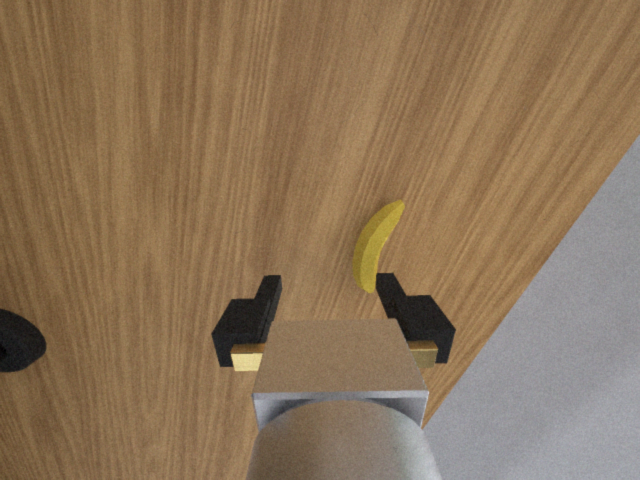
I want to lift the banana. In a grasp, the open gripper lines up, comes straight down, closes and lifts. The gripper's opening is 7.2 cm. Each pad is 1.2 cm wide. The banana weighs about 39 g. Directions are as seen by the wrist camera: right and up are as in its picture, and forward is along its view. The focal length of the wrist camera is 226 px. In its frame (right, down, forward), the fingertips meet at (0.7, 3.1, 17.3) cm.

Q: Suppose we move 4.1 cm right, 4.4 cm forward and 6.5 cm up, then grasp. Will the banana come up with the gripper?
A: No
